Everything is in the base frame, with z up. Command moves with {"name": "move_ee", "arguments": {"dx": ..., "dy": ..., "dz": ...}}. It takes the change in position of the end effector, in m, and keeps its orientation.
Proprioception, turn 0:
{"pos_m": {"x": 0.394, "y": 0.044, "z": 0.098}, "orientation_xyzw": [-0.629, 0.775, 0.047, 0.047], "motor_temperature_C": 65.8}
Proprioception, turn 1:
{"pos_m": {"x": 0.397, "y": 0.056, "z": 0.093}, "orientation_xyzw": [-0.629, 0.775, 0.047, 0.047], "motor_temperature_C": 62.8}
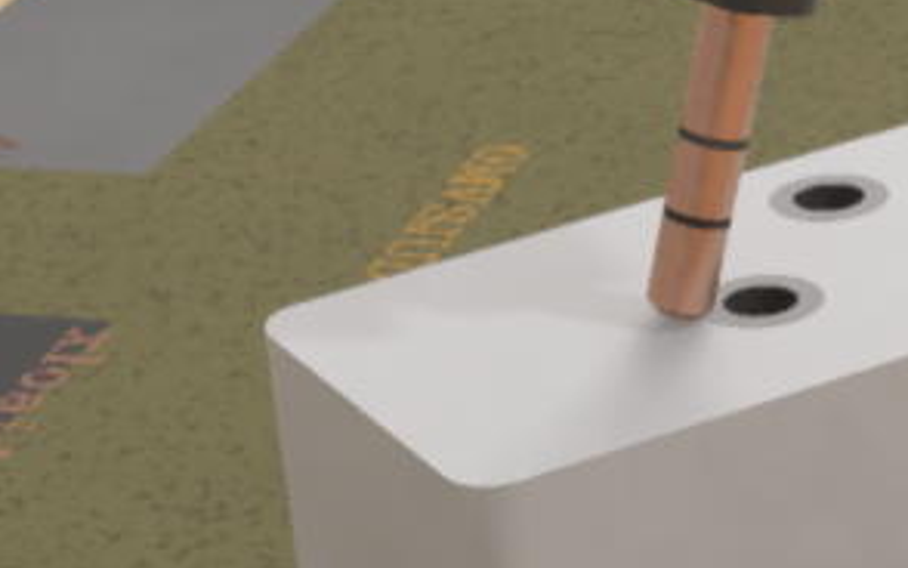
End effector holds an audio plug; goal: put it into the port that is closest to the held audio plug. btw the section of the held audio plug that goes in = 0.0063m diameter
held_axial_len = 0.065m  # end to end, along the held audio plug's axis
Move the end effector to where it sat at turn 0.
{"name": "move_ee", "arguments": {"dx": -0.003, "dy": -0.012, "dz": 0.005}}
